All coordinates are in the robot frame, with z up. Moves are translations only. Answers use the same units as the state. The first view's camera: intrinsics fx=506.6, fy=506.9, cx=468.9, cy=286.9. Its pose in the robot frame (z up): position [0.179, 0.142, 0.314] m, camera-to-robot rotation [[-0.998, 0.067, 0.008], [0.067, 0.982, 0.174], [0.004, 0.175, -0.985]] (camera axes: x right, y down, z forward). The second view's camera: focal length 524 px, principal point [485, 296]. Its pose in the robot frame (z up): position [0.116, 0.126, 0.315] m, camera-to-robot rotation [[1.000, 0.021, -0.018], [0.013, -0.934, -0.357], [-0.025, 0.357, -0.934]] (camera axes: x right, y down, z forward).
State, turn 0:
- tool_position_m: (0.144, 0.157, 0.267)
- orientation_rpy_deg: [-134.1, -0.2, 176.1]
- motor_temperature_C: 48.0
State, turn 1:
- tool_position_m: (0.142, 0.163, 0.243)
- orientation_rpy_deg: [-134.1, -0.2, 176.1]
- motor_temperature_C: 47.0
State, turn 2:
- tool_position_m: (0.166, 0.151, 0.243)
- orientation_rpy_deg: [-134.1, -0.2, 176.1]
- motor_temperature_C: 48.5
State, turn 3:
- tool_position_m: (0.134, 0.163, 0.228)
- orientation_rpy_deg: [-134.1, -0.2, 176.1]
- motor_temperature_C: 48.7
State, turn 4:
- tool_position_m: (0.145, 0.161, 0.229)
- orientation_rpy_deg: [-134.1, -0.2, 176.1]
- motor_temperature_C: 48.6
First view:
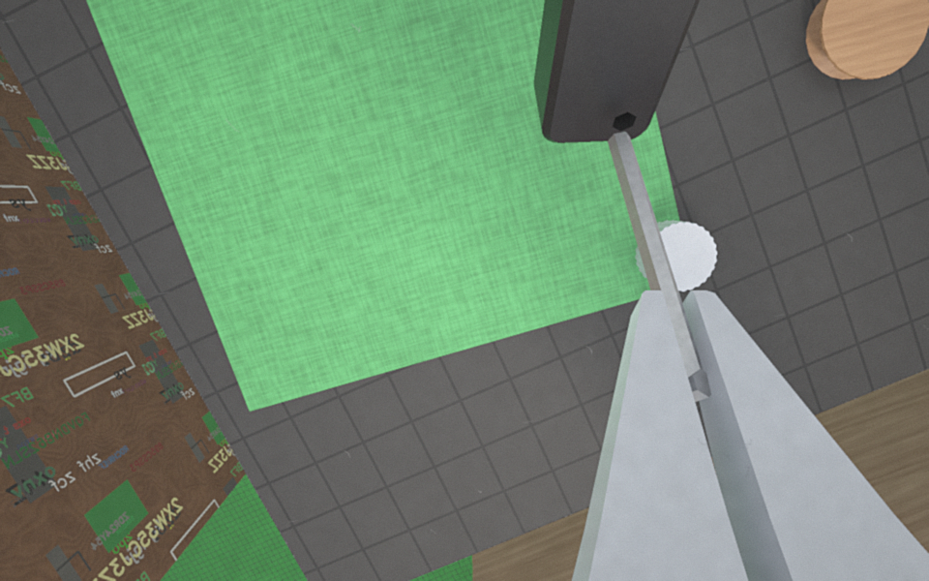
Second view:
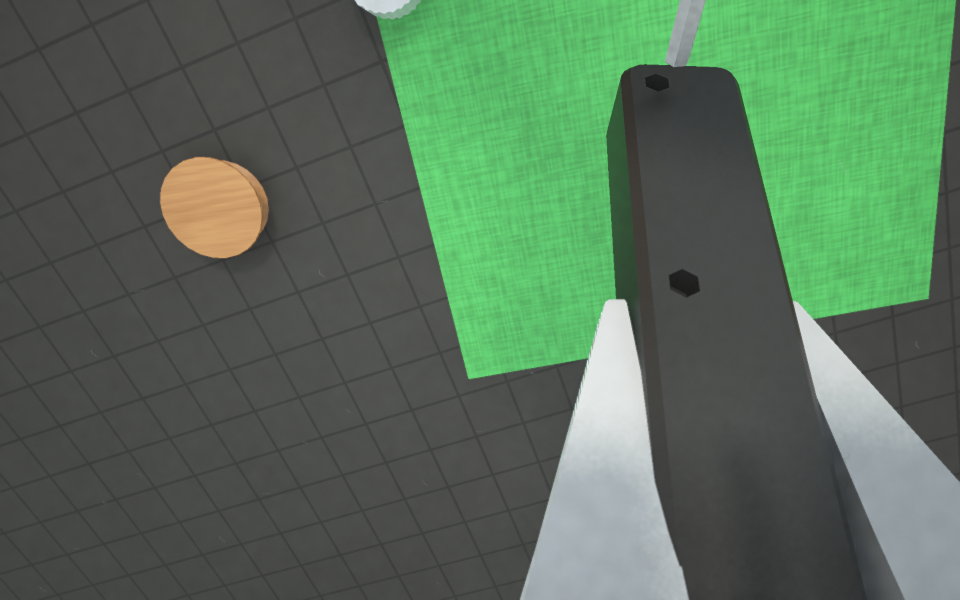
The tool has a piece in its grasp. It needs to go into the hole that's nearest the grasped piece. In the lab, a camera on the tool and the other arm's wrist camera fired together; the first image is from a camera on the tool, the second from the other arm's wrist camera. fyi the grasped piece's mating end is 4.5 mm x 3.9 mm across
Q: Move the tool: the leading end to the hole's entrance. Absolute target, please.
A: (0.143, 0.158, 0.226)
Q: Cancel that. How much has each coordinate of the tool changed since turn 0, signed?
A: (0.001, 0.004, -0.038)
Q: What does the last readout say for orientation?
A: [-134.1, -0.2, 176.1]
